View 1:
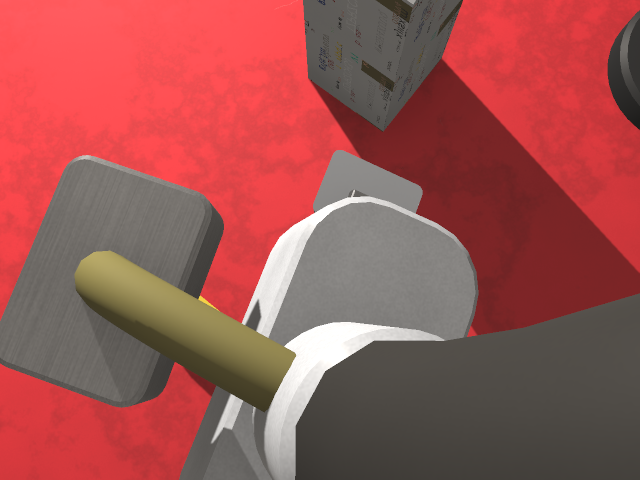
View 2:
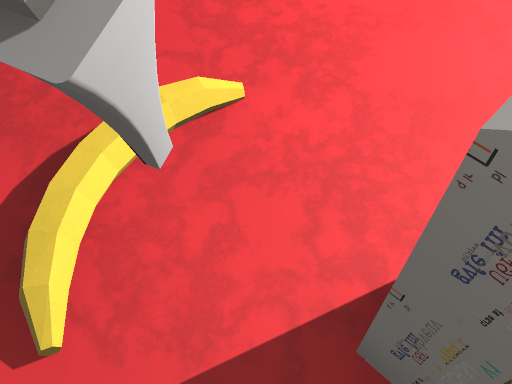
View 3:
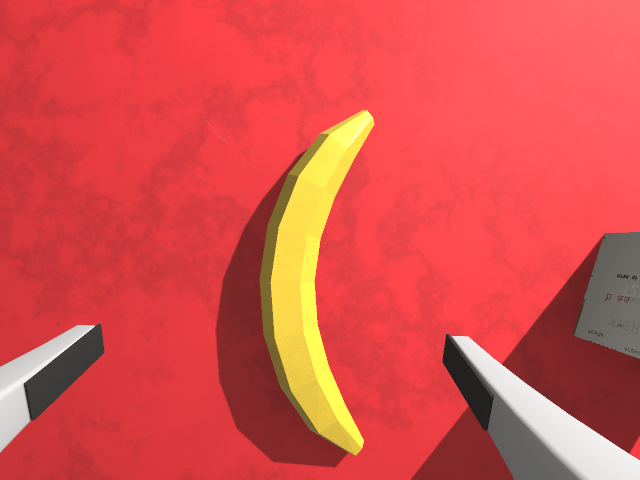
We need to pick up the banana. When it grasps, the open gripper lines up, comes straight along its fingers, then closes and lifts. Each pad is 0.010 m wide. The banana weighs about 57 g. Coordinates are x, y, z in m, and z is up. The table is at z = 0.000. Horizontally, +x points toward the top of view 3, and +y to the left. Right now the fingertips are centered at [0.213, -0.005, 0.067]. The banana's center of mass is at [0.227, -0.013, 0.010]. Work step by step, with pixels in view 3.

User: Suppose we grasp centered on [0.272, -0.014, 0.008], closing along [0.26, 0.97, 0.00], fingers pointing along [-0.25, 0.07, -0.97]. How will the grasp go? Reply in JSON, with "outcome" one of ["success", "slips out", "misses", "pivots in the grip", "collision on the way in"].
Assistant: Open fingertips: [200, 158] and [414, 216]
Their height above the table: 0.008 m
Way in: clear.
The fingers overlap it by 0.015 m from their tips.
Width at the pads: 0.025 m
Once gripped, the pads press on it about 5° from head-on.
Weight: about 57 g
Center of mass: [306, 280]
The pads can hold that.
Answer: {"outcome": "success"}
